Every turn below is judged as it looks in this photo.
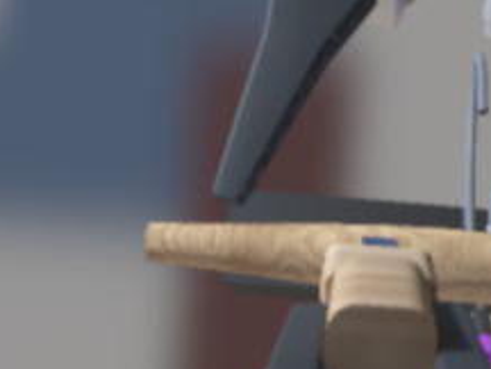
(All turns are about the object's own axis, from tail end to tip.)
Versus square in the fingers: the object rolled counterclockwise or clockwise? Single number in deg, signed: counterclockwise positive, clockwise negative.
-5
